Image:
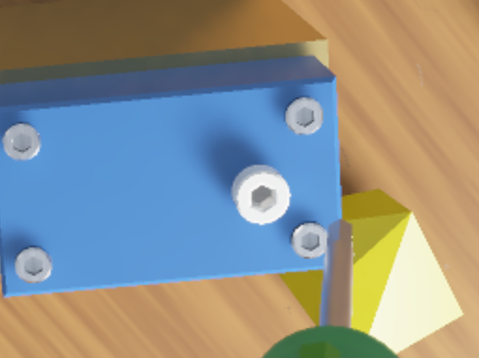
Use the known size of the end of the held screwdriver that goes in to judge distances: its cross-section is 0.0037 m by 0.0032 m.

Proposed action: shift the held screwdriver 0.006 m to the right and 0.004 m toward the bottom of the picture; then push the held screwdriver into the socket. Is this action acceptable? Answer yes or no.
No. That move goes the wrong way. Tilt the held screwdriver's back end 11° to the right and 3° toward the top of the picture, pivoting on its tip. Shift the held screwdriver 0.006 m to the left and 0.004 m toward the bottom of the picture. Then push it straight in.
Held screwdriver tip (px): [340, 230]
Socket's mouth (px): [262, 197]
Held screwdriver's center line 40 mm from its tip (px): [334, 335]
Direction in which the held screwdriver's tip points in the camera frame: [0.20, -0.32, 0.92]
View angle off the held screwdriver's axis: 17°
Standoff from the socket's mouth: 0.035 m
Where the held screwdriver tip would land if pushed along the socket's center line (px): [299, 172]
